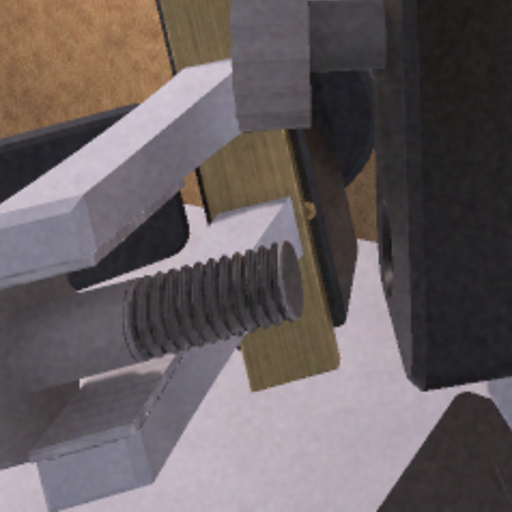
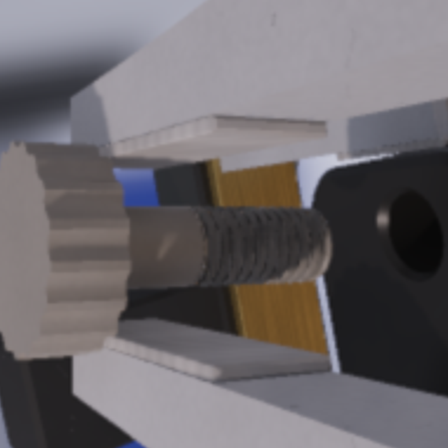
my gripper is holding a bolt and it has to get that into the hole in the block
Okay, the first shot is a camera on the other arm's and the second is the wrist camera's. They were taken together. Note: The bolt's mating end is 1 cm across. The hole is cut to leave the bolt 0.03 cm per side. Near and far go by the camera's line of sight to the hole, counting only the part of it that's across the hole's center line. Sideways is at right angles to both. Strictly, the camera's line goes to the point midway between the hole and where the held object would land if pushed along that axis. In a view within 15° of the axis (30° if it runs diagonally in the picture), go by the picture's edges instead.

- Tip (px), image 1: [293, 279]
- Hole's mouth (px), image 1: [386, 248]
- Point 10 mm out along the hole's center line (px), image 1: [310, 256]
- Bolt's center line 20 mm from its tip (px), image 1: [130, 321]
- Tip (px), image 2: [308, 244]
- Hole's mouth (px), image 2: [408, 234]
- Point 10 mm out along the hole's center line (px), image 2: [342, 250]
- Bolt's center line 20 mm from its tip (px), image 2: [174, 246]
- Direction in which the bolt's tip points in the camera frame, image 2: [0.93, 0.00, 0.38]
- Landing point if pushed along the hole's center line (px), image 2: [387, 226]
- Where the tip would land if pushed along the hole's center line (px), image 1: [390, 267]
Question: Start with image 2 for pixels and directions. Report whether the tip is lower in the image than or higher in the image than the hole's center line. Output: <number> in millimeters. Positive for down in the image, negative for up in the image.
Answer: -1.7
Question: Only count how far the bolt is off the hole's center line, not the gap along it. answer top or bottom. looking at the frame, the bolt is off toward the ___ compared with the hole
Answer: top
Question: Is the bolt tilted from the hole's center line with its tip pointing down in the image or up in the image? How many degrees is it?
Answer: 10 deg down
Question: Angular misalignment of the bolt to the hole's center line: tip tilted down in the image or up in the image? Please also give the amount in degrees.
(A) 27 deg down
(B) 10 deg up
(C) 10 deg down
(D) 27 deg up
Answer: C
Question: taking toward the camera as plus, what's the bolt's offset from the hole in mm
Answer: -3.8 mm
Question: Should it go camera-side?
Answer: Yes.
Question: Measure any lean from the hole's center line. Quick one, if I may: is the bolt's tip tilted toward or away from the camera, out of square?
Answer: Away
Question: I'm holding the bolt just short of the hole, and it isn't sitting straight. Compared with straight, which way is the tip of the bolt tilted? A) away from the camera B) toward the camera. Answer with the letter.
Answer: A
